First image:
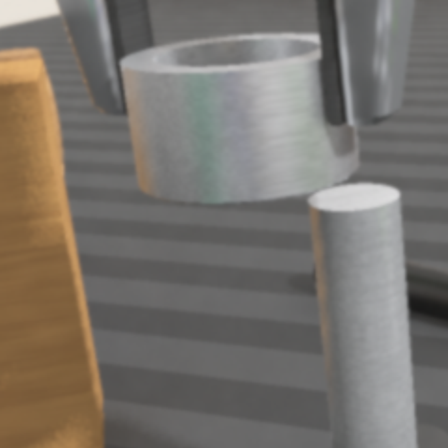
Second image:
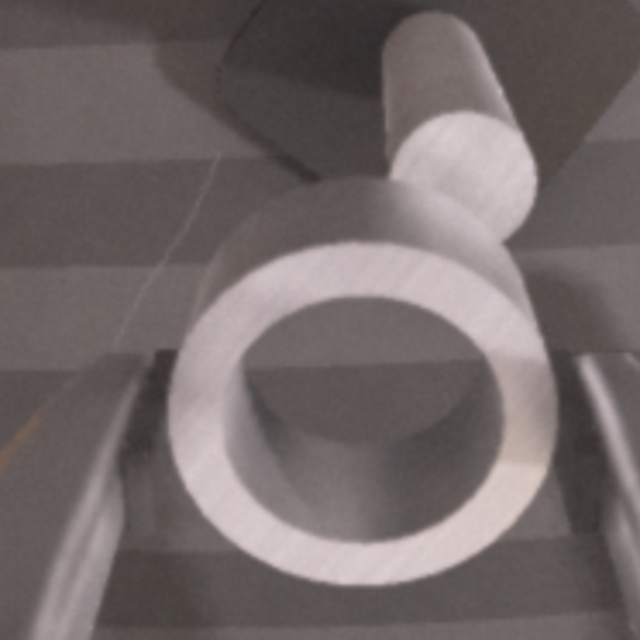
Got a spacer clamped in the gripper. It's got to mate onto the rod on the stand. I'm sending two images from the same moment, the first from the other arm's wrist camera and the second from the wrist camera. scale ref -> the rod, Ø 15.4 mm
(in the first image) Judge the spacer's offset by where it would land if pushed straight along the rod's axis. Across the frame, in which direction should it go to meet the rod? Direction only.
right
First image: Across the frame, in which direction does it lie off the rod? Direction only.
left
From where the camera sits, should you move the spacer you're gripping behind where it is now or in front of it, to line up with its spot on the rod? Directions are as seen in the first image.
Behind
